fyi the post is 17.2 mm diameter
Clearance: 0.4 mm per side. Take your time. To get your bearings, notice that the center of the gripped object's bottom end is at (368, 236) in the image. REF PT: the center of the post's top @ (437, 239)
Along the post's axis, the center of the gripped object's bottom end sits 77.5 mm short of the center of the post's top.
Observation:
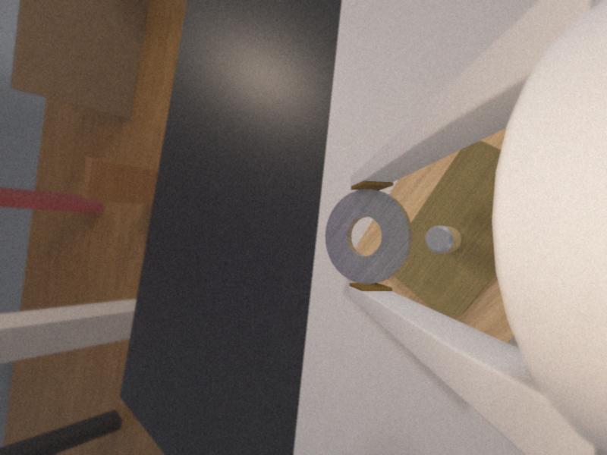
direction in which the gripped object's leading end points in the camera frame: [0.64, 0.04, 0.77]

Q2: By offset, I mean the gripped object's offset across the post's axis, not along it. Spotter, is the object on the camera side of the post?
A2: No

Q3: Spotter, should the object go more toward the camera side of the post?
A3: Yes
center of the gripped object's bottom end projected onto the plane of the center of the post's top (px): (431, 239)
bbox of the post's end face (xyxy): [426, 228, 449, 250]

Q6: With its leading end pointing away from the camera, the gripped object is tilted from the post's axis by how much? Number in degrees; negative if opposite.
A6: 0
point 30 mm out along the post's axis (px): (418, 238)
